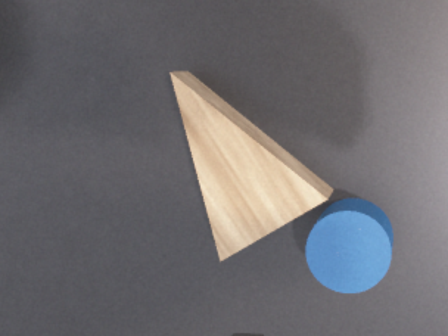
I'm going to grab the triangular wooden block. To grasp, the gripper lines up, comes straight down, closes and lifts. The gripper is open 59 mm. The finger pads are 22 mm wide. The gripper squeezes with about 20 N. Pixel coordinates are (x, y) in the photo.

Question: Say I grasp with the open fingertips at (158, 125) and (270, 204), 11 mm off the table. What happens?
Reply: A finger hits the triangular wooden block on the way in.
